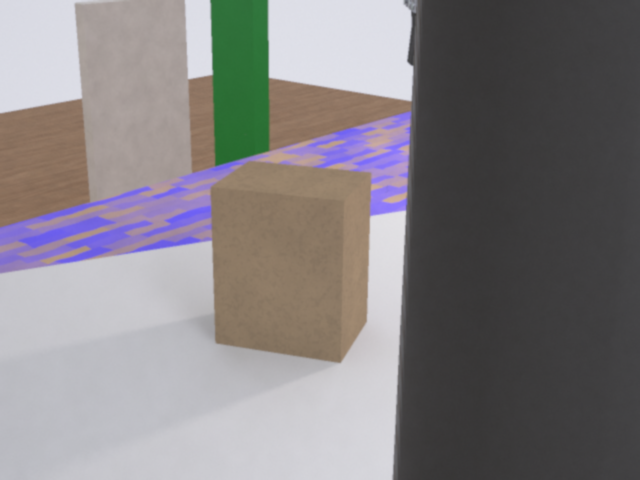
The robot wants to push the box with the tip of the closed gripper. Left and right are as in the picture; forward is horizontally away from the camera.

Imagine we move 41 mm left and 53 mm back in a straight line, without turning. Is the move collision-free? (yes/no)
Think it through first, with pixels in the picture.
Path of the gripper's tip: (420, 64) to (347, 82)
Height above the table: 156 mm to 156 mm
Nothing is in the way.
Answer: yes
